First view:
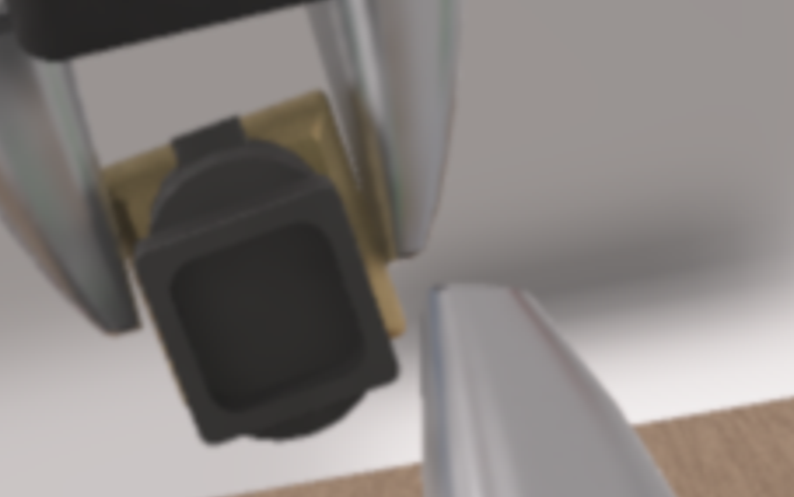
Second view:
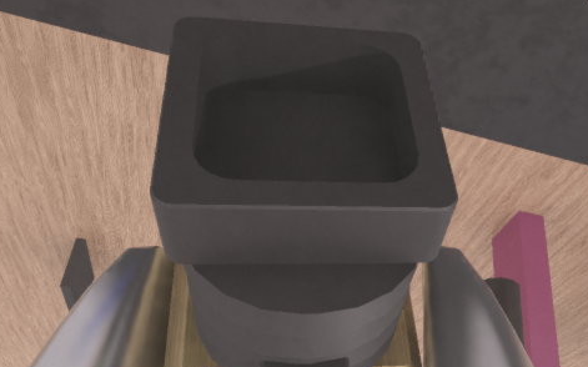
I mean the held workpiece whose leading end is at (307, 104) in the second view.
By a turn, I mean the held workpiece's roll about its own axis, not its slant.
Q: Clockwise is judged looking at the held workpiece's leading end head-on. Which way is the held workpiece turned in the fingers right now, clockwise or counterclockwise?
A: counterclockwise

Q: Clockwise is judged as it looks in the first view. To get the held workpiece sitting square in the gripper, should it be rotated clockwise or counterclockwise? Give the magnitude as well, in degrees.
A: 8° clockwise

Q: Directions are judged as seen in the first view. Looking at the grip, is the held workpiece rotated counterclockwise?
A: yes
